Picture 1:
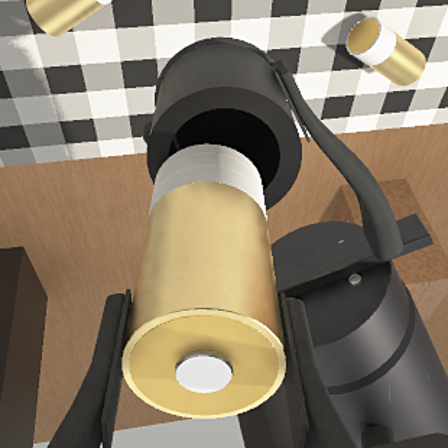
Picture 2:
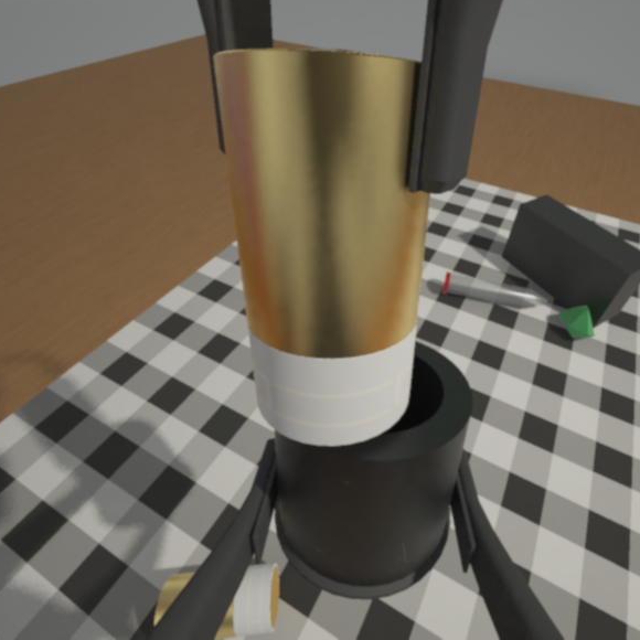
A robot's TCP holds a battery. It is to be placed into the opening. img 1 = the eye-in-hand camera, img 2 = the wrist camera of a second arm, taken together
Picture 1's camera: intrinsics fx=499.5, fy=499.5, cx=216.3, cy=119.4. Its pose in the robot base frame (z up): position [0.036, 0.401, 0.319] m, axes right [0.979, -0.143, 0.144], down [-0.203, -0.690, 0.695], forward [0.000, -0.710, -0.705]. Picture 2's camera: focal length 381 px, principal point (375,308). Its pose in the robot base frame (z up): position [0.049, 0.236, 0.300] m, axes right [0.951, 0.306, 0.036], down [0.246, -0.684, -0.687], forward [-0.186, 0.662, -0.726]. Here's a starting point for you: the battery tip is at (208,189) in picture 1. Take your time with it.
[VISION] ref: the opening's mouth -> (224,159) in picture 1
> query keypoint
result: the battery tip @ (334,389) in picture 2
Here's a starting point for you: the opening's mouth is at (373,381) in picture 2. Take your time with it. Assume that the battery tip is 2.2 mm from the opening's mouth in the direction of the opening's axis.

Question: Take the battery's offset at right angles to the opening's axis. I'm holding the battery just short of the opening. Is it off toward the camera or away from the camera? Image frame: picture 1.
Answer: It's off away from the camera.
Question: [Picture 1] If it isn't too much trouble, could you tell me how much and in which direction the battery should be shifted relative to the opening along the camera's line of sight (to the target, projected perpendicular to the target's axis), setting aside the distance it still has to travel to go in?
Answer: 9 mm toward the camera
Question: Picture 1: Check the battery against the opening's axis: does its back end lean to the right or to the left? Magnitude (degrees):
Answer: left, 1°
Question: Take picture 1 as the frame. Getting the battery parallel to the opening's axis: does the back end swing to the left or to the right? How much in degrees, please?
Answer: right, 1°
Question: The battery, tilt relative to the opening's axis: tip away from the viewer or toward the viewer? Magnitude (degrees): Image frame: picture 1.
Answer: toward, 1°
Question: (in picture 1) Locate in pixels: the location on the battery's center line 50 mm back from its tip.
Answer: (205,323)
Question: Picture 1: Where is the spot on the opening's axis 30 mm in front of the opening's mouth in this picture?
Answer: (228,220)
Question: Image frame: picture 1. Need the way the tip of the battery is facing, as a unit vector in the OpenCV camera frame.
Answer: [0.00, -0.46, 0.89]
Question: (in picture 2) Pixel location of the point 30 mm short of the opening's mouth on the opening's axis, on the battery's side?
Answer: (383,263)
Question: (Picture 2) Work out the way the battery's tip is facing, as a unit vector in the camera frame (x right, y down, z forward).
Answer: [-0.04, 0.89, 0.46]
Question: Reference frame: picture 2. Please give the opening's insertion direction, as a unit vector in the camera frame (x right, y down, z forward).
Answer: [-0.07, 0.89, 0.45]
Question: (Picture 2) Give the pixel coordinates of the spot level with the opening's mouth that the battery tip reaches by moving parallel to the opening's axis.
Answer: (334,397)
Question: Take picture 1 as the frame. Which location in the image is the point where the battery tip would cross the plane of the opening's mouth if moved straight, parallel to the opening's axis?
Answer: (208,185)
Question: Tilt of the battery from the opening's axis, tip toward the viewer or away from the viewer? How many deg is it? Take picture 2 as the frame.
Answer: away, 1°
